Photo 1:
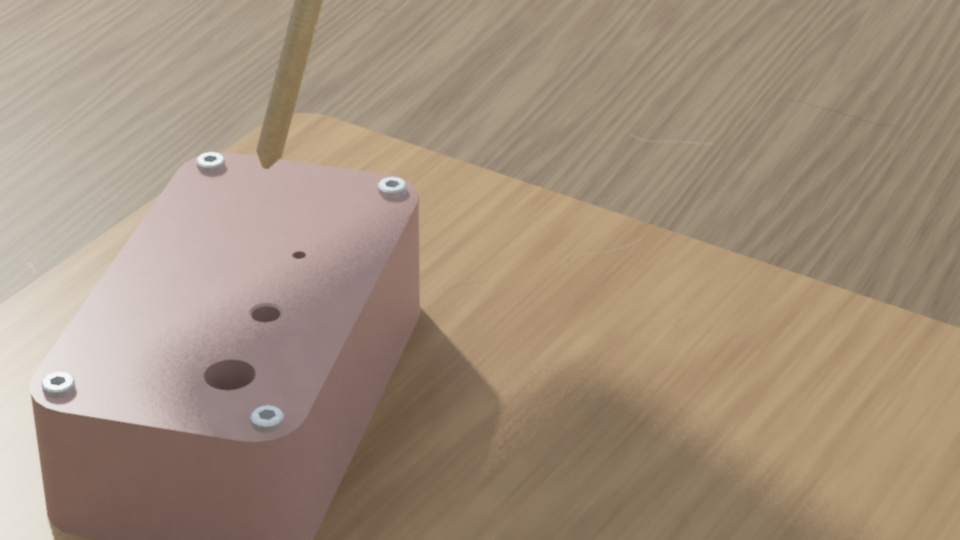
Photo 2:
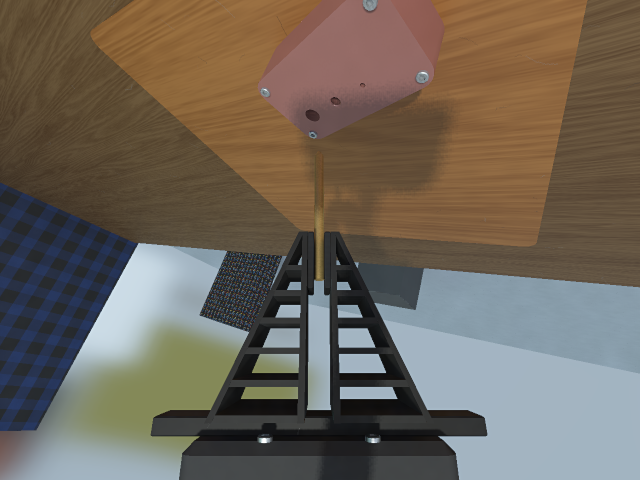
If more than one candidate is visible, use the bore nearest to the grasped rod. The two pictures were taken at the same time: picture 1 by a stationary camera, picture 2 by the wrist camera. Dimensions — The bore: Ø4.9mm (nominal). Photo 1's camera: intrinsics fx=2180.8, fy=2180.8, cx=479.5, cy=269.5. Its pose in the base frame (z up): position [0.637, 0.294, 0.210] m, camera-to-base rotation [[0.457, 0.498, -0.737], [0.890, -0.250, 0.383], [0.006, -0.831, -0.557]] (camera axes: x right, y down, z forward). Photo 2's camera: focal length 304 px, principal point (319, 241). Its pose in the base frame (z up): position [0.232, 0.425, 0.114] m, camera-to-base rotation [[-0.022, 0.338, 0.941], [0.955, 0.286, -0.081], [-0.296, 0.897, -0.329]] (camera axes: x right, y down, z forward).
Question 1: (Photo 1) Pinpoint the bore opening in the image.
(265, 312)

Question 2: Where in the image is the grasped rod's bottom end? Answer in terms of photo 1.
(265, 167)

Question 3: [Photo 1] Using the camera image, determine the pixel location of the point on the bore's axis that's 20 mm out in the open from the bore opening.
(259, 212)

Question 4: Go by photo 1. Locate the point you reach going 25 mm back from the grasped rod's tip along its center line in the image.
(302, 25)

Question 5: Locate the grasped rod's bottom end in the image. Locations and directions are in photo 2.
(319, 151)

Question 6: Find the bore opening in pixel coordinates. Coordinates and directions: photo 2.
(335, 101)

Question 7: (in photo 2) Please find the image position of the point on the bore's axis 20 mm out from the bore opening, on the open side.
(323, 132)

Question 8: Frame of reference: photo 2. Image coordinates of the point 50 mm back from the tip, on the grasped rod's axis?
(319, 251)

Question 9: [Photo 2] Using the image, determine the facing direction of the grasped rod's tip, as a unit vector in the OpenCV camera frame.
[0.00, -0.94, 0.34]

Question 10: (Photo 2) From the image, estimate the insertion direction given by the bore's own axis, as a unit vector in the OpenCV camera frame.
[0.30, -0.90, 0.33]

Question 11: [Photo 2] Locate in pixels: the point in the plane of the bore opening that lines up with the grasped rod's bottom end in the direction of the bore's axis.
(336, 105)

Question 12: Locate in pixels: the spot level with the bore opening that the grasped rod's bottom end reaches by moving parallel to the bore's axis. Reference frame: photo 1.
(274, 317)

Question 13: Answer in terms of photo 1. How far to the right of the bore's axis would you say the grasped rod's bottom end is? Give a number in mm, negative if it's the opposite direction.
1.3

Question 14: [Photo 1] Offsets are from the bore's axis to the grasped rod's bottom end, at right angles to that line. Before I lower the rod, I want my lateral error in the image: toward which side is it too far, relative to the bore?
The right.

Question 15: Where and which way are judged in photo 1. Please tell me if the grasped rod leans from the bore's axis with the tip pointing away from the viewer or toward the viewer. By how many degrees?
toward, 6.2°

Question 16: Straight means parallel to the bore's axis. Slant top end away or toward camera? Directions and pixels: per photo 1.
toward

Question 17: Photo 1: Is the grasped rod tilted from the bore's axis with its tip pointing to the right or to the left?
left

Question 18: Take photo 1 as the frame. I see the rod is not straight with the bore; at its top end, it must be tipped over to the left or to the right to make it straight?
It must be tipped to the left.

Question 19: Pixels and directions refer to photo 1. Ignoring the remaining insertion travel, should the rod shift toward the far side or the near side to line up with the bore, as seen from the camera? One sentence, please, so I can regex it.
It should shift toward the far side.

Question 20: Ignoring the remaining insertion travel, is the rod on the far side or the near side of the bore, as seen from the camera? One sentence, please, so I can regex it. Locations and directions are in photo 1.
It is on the near side.

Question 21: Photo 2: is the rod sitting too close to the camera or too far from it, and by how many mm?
too far from the camera, 1.9 mm

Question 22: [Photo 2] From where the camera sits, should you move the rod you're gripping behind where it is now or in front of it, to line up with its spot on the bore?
In front

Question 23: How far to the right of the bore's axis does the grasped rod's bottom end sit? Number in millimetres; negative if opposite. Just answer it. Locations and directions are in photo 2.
1.0

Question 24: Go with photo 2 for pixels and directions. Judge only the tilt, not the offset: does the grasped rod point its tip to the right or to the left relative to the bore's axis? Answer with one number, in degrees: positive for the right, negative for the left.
-16.9

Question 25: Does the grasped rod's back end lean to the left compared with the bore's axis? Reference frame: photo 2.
no
